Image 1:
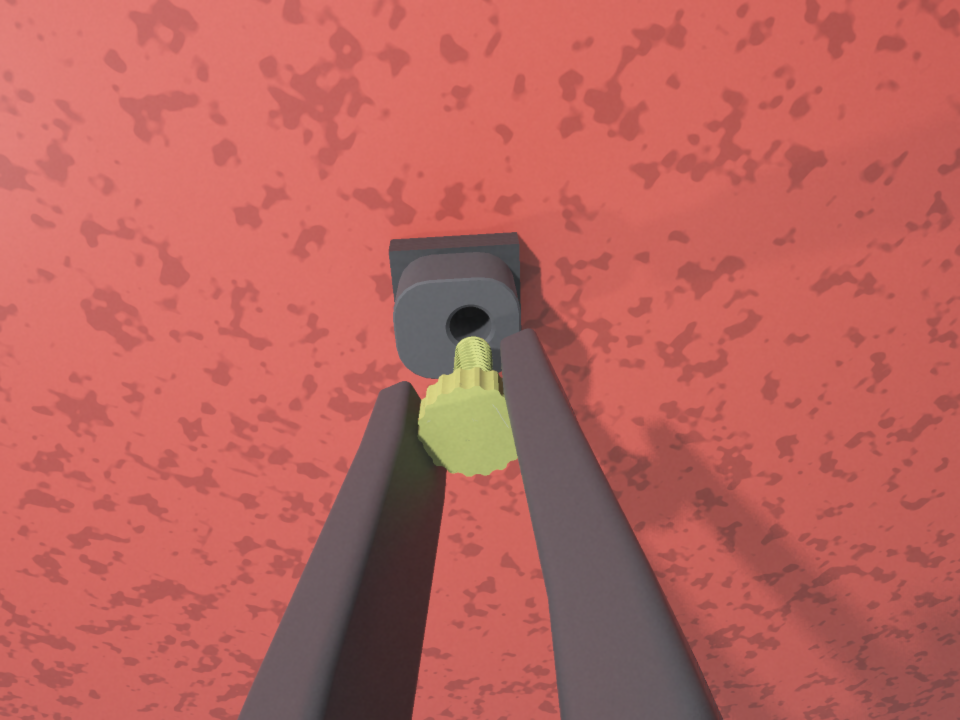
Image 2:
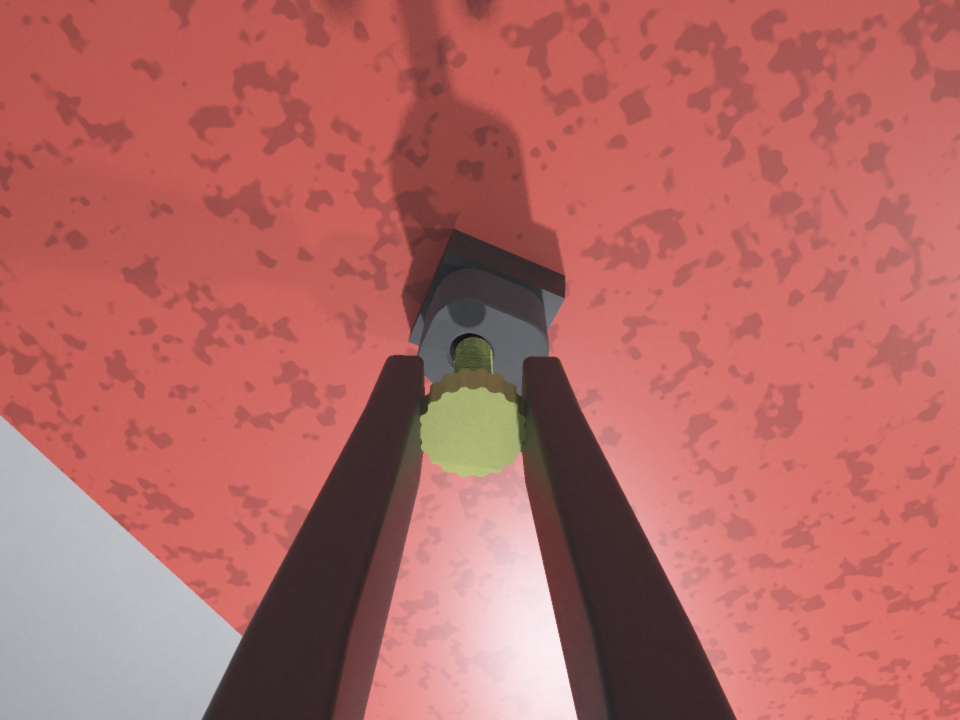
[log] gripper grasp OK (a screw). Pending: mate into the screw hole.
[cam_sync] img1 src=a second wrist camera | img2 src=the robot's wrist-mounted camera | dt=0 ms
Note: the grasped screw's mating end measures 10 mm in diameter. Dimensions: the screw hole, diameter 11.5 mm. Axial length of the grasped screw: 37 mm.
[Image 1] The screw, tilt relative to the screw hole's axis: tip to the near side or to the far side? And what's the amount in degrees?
near side, 1.6°
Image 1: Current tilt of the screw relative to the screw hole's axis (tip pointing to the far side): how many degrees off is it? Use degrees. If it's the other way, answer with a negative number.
-1.6
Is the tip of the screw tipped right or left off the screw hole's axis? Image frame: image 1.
right
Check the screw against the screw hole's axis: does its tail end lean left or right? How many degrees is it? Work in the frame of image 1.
left, 1.7°
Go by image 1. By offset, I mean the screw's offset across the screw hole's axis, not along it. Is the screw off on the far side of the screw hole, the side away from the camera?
Yes
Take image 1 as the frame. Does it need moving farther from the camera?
No.
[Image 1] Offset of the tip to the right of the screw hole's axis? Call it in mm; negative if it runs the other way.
0
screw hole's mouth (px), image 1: (470, 327)
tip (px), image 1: (473, 352)
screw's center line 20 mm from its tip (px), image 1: (473, 392)
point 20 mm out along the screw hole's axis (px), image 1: (472, 361)
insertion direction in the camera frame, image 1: [-0.03, -0.46, 0.89]
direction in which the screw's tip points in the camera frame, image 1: [0.00, -0.49, 0.87]
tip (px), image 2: (473, 352)
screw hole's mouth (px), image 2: (469, 353)
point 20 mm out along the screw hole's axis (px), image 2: (466, 392)
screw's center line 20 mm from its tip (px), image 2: (473, 392)
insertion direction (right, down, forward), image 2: [0.03, -0.50, 0.87]
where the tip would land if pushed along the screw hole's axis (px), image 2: (474, 340)
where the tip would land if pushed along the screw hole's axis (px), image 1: (472, 341)
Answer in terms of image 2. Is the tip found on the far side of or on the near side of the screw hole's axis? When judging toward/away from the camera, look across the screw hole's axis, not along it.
near side
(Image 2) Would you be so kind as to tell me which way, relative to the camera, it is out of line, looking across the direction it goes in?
Toward the camera
